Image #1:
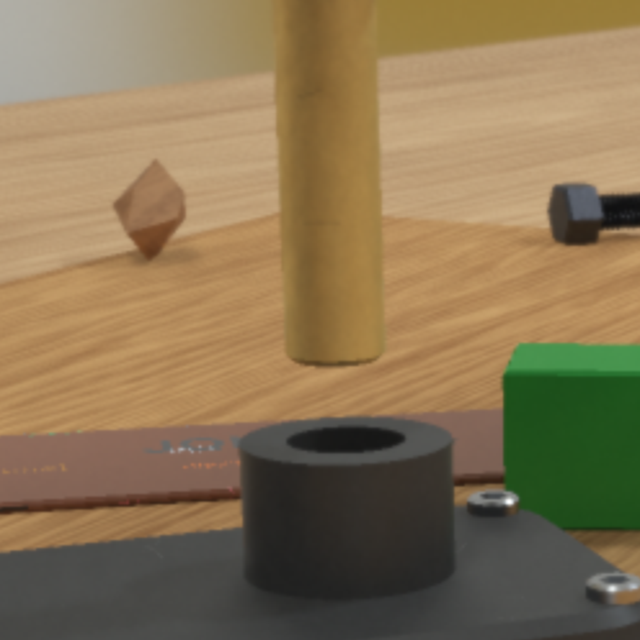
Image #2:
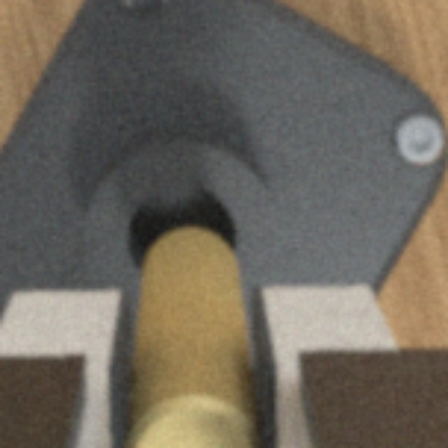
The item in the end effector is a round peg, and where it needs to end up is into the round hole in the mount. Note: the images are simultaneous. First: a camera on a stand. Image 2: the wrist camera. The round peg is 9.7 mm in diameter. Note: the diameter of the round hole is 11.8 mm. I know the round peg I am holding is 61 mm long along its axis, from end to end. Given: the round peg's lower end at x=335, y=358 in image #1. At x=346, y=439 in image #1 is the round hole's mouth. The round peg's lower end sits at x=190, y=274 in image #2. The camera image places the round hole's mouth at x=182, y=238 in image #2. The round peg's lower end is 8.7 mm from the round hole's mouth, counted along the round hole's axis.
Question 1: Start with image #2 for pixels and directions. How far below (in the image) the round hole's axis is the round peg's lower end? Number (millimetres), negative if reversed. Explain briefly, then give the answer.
Tip at x=190, y=274, round hole at x=182, y=238
Gap along the axis ≈ 8.7 mm
Pushed straight in, it lands at x=190, y=256
Its miss has a component of 17.8 px toward the bottom of the picture
Scale that way ≈ 9.19 px/mm
Offset = 17.8 / 9.19 = 1.9 mm
Final answer: 1.9
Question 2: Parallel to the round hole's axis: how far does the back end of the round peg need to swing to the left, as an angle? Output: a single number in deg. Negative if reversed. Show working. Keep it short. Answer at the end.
Tip at x=190, y=274
50 mm back along its center line: x=193, y=420
If it were straight, that would be at x=193, y=420
The difference has a component of 0.0 px to the right
At about 13.53 px/mm, that's 0.0 / 13.53 = 0.0 mm
Its back end leans asin(0.0 / 50) = 0° that way
Final answer: 0
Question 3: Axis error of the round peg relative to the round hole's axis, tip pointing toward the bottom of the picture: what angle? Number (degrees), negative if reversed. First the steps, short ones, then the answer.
Tip at x=190, y=274
50 mm back along its center line: x=193, y=420
If it were straight, that would be at x=193, y=420
The difference has a component of 0.0 px toward the top of the picture
At about 13.16 px/mm, that's 0.0 / 13.16 = 0.0 mm
Its back end leans asin(0.0 / 50) = 0° that way
Final answer: 0
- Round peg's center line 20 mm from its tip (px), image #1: x=328, y=154
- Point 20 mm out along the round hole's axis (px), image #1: x=339, y=240
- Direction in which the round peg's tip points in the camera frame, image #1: [-0.01, 0.97, 0.26]
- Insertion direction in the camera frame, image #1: [-0.01, 0.97, 0.26]
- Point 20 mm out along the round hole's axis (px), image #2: x=182, y=279
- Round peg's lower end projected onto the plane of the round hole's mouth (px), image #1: x=338, y=444
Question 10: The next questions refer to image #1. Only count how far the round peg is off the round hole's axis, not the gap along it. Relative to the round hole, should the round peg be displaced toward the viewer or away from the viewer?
Away from the viewer
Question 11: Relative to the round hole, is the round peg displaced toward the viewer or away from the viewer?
Toward the viewer
